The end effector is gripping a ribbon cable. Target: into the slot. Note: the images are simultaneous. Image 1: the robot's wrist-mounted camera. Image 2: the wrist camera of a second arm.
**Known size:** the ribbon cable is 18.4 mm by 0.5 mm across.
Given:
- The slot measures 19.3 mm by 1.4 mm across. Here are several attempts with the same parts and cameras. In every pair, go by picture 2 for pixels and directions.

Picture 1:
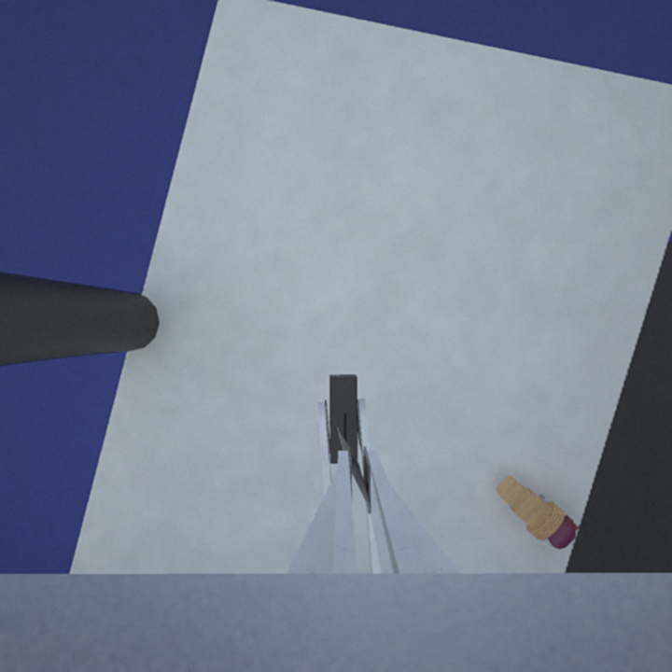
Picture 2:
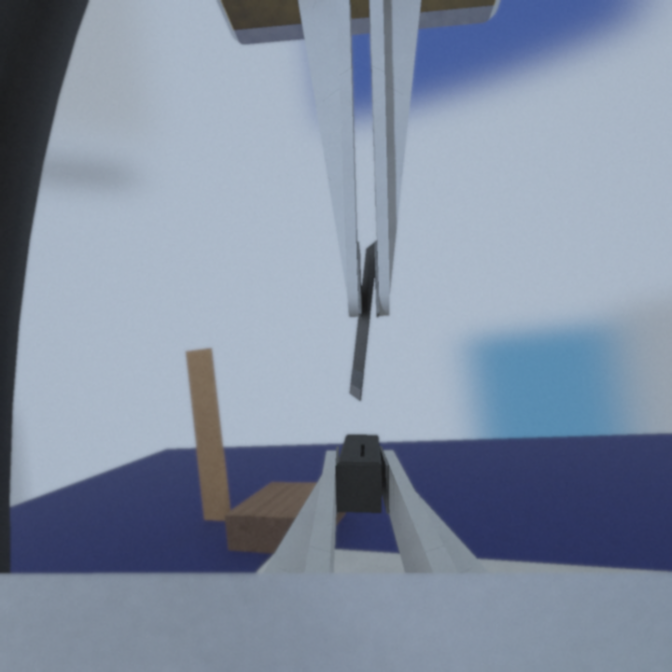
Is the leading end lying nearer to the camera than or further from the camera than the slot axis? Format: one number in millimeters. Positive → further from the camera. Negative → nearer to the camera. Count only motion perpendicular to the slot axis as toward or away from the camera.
-1.0
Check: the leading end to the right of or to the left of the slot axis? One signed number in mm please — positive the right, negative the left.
-2.7
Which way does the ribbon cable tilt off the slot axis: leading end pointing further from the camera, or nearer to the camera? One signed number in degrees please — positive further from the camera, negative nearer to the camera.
0.9
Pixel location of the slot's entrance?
(362, 449)
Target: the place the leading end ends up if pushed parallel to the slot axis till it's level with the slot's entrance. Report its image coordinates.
(355, 450)

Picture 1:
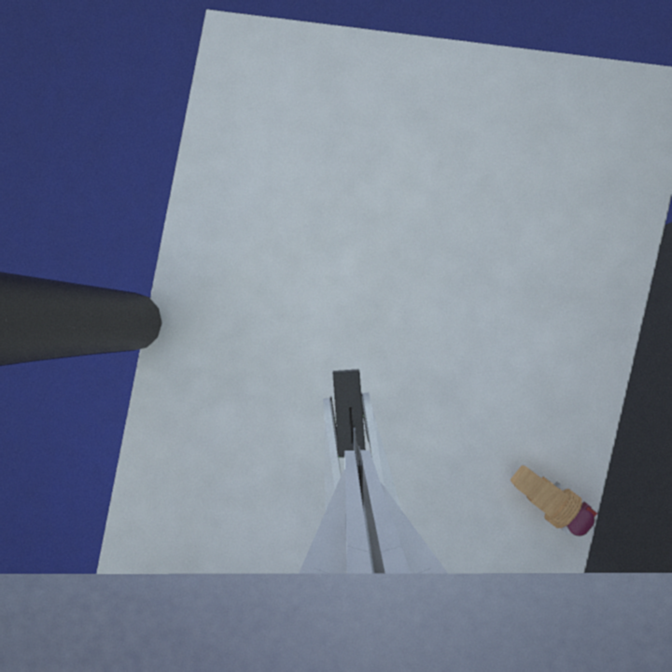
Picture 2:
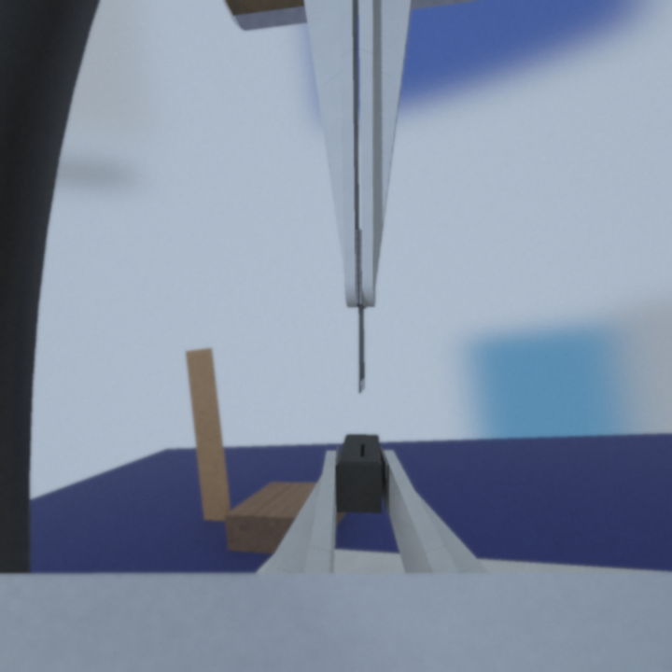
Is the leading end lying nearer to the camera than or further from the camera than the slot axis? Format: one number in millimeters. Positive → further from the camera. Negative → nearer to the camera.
-5.1
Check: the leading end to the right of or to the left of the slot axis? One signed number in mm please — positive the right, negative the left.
0.1
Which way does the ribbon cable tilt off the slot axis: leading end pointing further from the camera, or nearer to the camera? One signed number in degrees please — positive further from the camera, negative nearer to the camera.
0.0
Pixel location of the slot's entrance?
(362, 449)
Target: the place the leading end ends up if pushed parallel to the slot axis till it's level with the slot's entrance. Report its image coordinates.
(362, 453)

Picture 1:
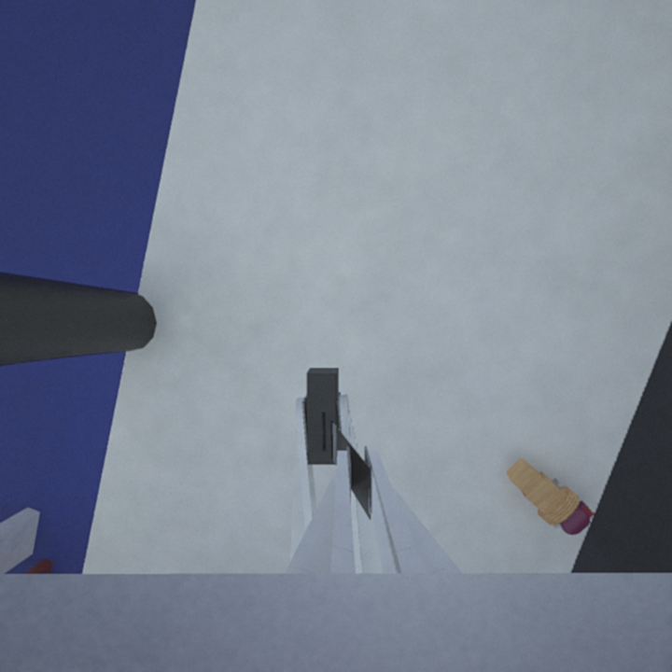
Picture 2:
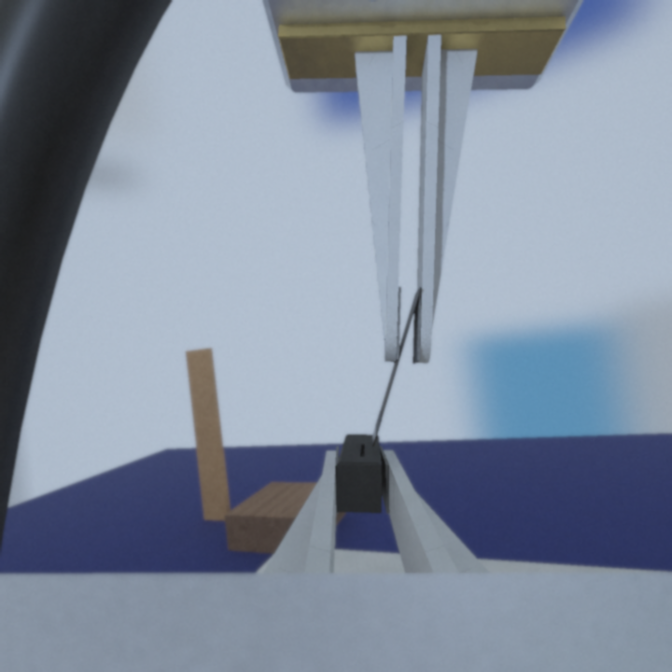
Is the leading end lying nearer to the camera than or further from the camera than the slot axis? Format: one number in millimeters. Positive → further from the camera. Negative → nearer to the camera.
-2.4
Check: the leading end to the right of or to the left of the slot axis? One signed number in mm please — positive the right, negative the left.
3.9
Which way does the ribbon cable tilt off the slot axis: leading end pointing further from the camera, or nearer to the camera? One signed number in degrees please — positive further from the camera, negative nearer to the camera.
0.2
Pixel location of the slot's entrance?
(362, 449)
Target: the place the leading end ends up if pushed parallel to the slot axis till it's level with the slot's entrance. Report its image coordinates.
(373, 451)

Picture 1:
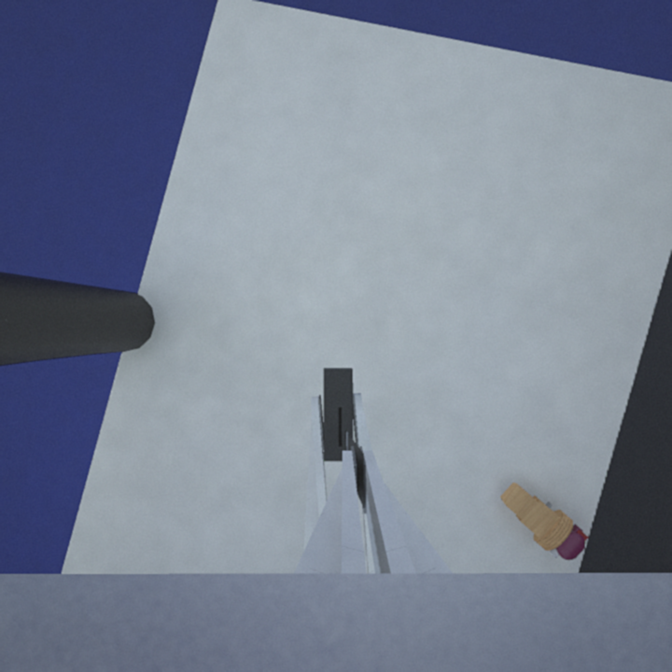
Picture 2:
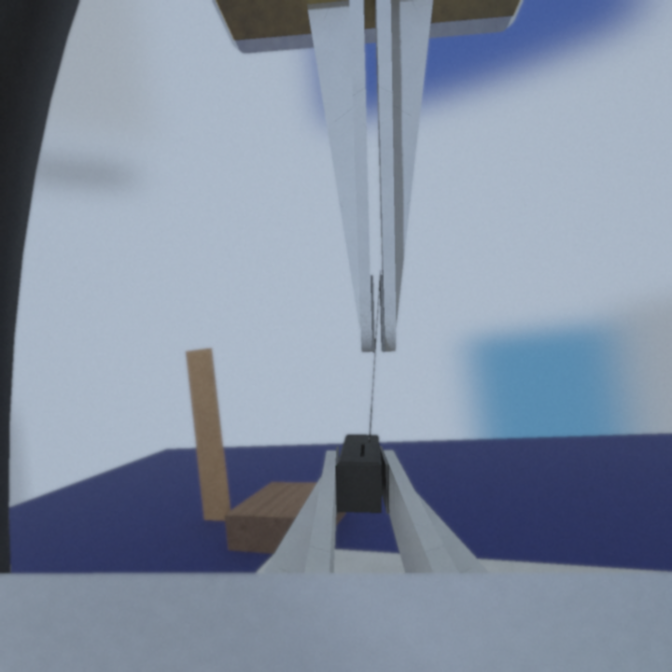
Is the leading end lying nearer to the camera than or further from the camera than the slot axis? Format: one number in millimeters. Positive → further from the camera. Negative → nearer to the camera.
-9.8
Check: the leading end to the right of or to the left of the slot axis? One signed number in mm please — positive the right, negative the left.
2.5
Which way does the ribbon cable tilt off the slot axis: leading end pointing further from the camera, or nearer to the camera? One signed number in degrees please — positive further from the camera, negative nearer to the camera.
-3.4
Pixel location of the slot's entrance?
(362, 449)
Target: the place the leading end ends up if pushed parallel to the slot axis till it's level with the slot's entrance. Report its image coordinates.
(369, 456)

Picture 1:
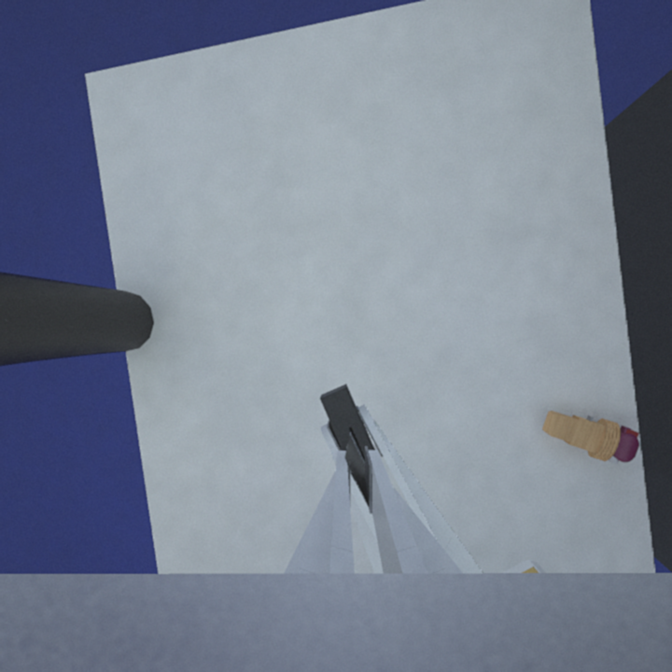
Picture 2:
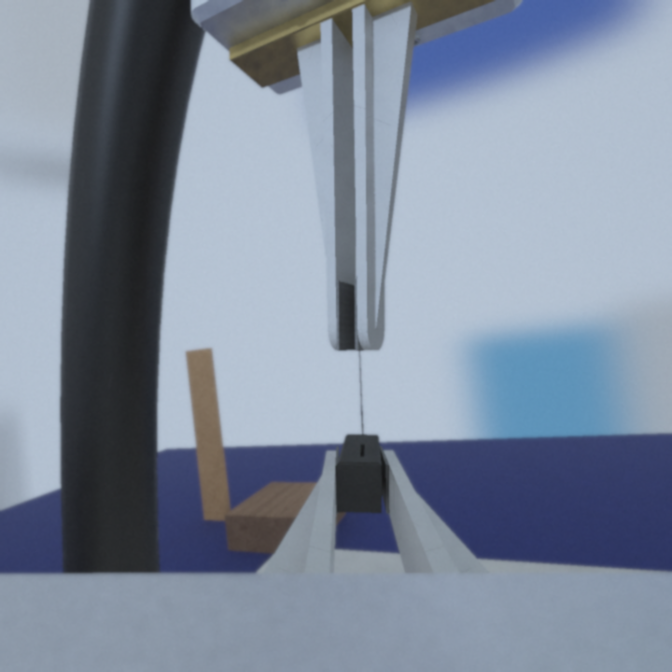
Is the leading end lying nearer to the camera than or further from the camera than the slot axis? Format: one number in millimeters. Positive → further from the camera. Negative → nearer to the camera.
0.0
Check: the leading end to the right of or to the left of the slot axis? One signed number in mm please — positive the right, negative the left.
0.0
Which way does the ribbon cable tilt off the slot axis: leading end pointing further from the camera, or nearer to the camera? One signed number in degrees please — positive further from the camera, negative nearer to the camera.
-4.2
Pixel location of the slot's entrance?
(362, 449)
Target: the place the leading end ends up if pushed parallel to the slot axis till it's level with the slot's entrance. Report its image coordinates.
(362, 449)

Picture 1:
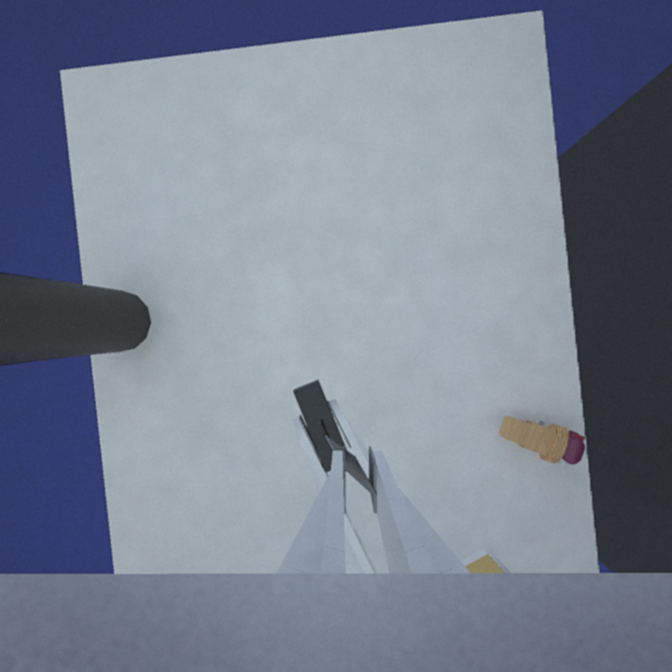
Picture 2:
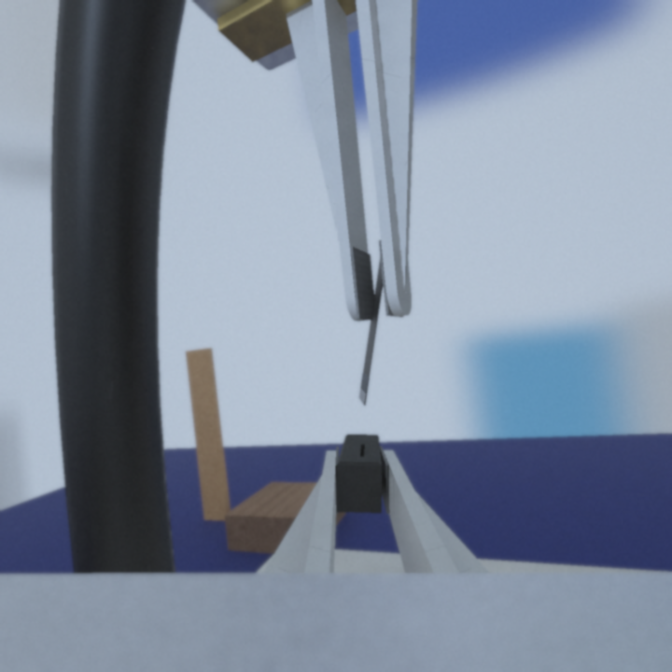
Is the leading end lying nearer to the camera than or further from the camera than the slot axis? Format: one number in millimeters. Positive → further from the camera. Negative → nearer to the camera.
-3.4
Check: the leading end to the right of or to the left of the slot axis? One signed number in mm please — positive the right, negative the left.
-0.1
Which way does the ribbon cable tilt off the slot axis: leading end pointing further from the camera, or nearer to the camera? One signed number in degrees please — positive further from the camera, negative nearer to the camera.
0.6
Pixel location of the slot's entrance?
(362, 449)
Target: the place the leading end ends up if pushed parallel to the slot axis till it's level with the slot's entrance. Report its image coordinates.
(362, 452)
